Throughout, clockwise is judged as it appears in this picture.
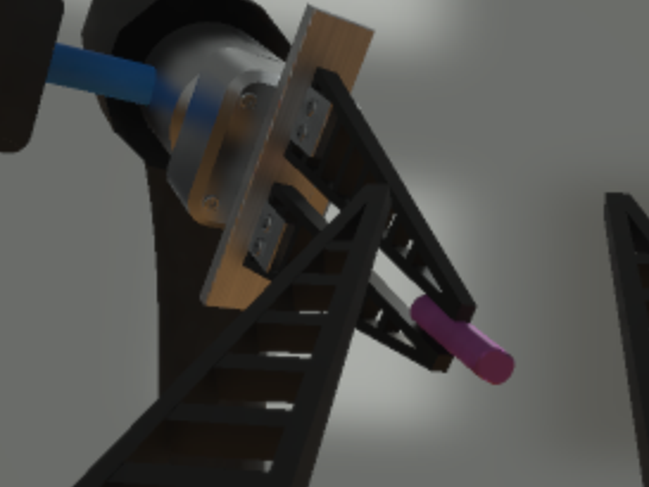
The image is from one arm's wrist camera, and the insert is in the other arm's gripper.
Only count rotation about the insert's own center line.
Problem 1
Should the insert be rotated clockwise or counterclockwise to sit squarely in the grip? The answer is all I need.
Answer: counterclockwise
